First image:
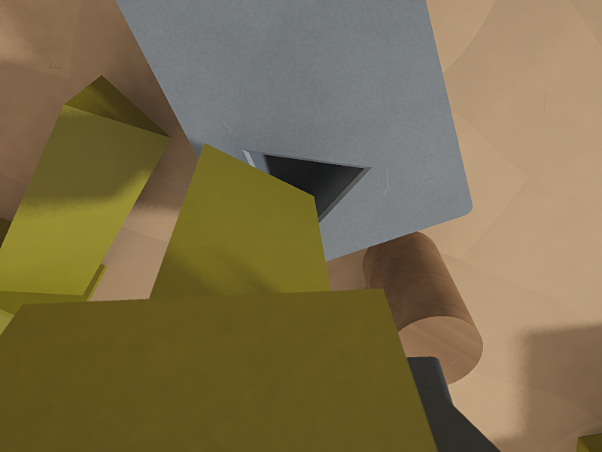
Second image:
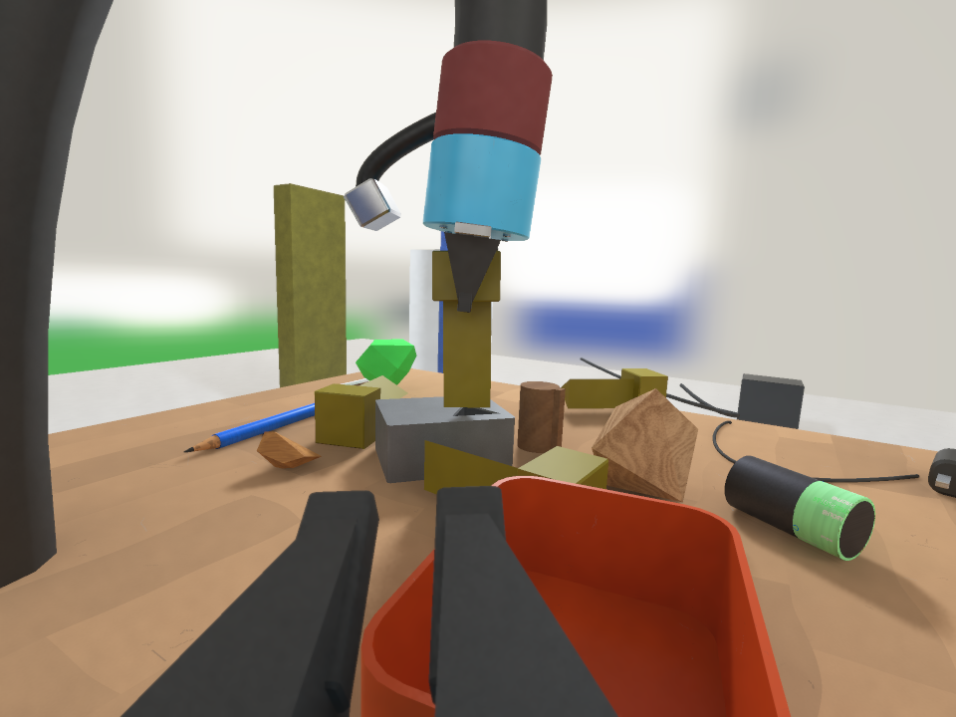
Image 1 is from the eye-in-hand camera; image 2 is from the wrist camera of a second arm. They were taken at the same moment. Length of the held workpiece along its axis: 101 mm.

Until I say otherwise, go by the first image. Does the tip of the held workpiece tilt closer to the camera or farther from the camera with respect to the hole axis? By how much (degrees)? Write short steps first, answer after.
If it were straight, the held workpiece would be seen about 27° from end-on
It's seen about 25° from end-on
Its tail end leans 27 - 25 = 2° closer to the camera, so its tip points farther from the camera
=> farther, 2°
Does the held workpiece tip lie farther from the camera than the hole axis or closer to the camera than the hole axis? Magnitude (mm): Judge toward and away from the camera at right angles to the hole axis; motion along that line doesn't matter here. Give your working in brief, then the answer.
The first image: tip at (245,198), hole at (302,192)
The second image: tip at (467,404), hole at (472,410)
Let g be the gap along the axis, d the offset away from the first image's camera, and s the offset to the right in the first image
s ≈ -15.2 mm
In the first image it looks 0.5 mm out along the axis: 0.45 g + 0.89 d + 0.11 s = 0.5
In the second image it looks 4.4 mm out along the axis: 0.96 g - 0.02 d + 0.27 s = 4.4
Solving: g = 8.8 mm, d = -2.0 mm
=> closer, 2.0 mm
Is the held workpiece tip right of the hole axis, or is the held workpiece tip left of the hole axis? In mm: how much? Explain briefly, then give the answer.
Tip at (245,198), hole at (302,192)
Gap along the axis ≈ 8.8 mm
Pushed straight in, it lands at (247,184)
Its miss has a component of 54.7 px left
Scale that way ≈ 3.59 px/mm
Offset = 54.7 / 3.59 = 15.2 mm
=> left, 15.2 mm
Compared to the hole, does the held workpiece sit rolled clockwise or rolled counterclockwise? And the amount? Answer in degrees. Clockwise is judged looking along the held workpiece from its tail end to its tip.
clockwise, 20°
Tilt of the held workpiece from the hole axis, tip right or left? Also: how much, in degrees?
left, 1°
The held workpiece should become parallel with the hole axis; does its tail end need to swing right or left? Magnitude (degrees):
left, 1°
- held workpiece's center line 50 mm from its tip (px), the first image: (232,321)
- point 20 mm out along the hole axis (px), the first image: (304,228)
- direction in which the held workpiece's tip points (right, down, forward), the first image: [-0.05, -0.48, 0.88]
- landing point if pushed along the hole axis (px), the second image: (467,416)
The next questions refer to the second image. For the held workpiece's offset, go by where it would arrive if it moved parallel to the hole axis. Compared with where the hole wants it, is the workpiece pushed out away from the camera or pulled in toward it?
Pulled in
